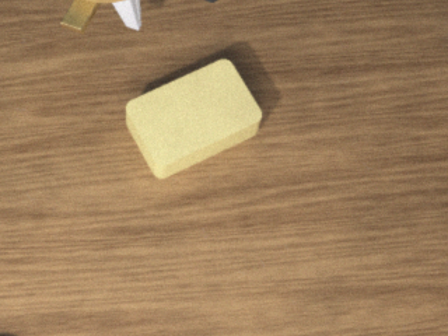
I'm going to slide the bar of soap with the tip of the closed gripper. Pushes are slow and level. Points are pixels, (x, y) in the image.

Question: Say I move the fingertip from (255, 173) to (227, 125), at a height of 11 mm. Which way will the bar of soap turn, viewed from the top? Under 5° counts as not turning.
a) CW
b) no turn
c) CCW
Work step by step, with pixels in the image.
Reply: In the image, it goes mostly up.
The center of mass is at (193, 118).
The push's line passes right of the center of mass.
Pushing up, right of the center of mass, turns it counterclockwise.
Answer: c
